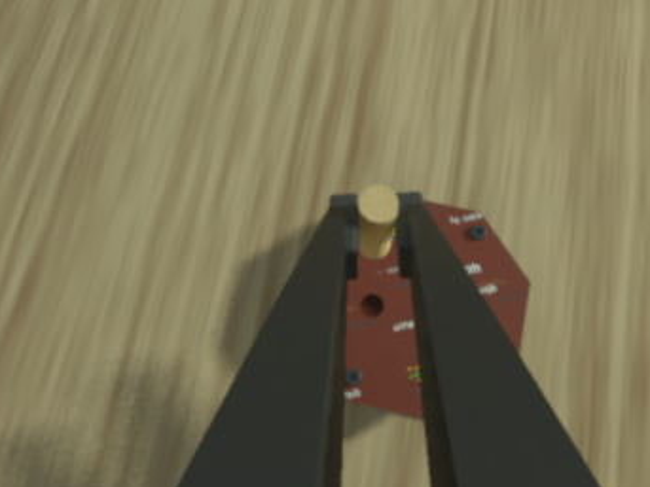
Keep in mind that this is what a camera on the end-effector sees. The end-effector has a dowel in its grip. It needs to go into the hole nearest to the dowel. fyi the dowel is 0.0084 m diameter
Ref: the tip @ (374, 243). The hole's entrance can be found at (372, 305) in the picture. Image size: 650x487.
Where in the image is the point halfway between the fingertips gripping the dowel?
(376, 207)

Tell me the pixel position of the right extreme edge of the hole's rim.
(384, 305)

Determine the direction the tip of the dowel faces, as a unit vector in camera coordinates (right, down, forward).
[-0.08, 0.27, 0.96]

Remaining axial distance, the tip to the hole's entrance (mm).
Hard to tell from nearly end-on: roughly 55 to 78 mm. A side view would settle it.

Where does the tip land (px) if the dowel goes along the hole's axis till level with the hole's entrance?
(376, 293)

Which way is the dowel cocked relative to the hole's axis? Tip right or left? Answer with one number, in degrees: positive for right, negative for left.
-3

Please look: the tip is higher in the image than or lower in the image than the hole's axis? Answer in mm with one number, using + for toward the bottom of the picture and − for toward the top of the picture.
-4.8

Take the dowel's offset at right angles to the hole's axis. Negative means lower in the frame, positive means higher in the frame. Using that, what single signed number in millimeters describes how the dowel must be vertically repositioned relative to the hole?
-4.8 mm
